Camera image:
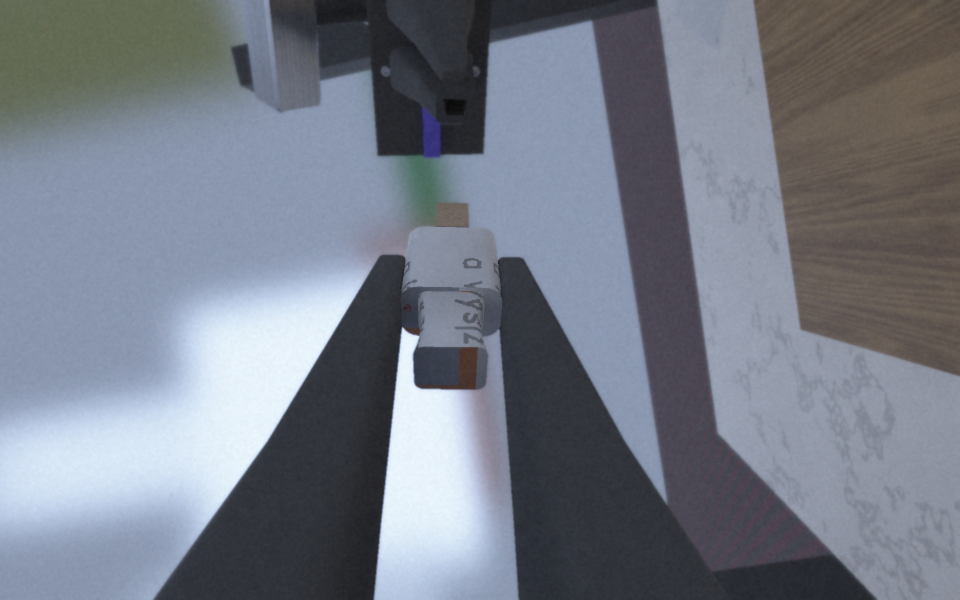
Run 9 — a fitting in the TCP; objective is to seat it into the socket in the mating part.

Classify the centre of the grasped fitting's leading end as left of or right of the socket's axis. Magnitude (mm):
0 mm

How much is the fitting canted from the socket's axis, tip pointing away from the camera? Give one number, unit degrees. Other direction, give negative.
0

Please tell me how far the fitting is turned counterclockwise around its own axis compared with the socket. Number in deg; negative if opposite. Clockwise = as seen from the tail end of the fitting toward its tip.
0
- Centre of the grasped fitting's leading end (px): [452, 211]
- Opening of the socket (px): [455, 107]
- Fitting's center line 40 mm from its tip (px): [451, 326]
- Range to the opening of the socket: 18.9 cm
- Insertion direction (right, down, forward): [-0.03, -0.60, 0.80]
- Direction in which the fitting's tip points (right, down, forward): [-0.03, -0.60, 0.80]
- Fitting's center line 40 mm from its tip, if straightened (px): [451, 327]
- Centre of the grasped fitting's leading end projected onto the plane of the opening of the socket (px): [454, 108]
